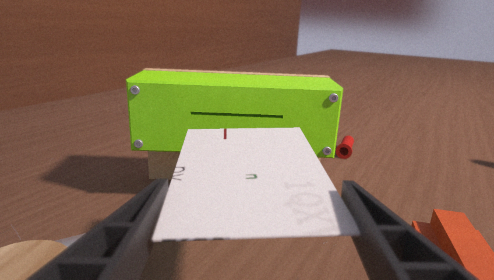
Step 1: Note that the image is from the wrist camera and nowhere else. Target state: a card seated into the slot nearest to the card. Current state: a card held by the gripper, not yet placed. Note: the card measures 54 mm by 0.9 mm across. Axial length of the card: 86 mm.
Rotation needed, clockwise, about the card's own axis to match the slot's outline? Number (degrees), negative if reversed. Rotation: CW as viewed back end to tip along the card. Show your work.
Across its tip, its midline runs from (191, 129) to (296, 128)
Matched to the slot, that would run from (190, 127) to (296, 130)
So it's rolled about 2° anticlockwise
Final answer: 2
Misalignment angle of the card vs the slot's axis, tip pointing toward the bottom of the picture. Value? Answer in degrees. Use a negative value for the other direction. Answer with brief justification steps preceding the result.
Tip at (244, 129)
50 mm back along its center line: (250, 175)
If it were straight, that would be at (242, 172)
The difference has a component of 3.3 px toward the bottom of the picture
At about 2.6 px/mm, that's 3.3 / 2.6 = 1.3 mm
Its back end leans asin(1.3 / 50) = 1° that way, so its tip points toward the top of the picture
Final answer: -1
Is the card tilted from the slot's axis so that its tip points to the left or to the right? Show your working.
Tip at (244, 129)
50 mm back along its center line: (250, 175)
If it were straight, that would be at (242, 172)
The difference has a component of 7.4 px to the right
At about 2.84 px/mm, that's 7.4 / 2.84 = 2.6 mm
Its back end leans asin(2.6 / 50) = 3° that way, so its tip points to the left
Final answer: left
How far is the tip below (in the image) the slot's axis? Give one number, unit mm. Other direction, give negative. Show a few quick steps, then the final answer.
Tip at (244, 129), slot at (236, 115)
Gap along the axis ≈ 39.6 mm
Pushed straight in, it lands at (244, 108)
Its miss has a component of 6.3 px toward the top of the picture
Scale that way ≈ 1.64 px/mm
Offset = 6.3 / 1.64 = 3.8 mm
Final answer: -3.8
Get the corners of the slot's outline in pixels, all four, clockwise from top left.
(190, 111), (282, 115), (282, 118), (190, 115)
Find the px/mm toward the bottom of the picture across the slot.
1.6
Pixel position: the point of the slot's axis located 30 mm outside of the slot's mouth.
(235, 130)
